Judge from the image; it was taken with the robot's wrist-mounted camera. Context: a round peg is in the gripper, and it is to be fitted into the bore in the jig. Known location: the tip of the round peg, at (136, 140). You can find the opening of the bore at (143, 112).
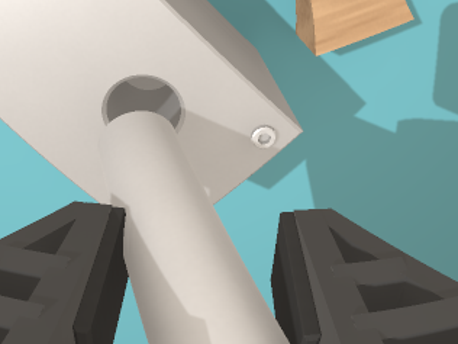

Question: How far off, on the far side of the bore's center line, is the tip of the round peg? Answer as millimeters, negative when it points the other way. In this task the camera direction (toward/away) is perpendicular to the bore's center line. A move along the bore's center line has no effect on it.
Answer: 2.2

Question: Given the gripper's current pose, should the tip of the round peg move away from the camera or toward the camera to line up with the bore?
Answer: toward

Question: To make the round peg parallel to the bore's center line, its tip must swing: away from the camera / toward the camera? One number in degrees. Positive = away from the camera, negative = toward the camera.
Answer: 4

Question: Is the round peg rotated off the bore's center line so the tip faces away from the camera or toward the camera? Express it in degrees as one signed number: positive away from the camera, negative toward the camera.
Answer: -4

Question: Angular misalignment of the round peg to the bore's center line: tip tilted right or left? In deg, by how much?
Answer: 14 degrees left

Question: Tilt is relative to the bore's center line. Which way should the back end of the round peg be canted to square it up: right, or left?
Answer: It should be canted left.
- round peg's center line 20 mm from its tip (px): (165, 221)
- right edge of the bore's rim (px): (180, 116)
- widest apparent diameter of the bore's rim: 75 px
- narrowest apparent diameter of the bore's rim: 65 px
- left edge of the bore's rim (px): (105, 108)
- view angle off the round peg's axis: 36 degrees
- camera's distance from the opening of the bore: 8.8 cm
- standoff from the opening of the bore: 6.4 mm
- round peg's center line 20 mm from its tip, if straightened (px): (128, 213)
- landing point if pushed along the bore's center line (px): (138, 123)
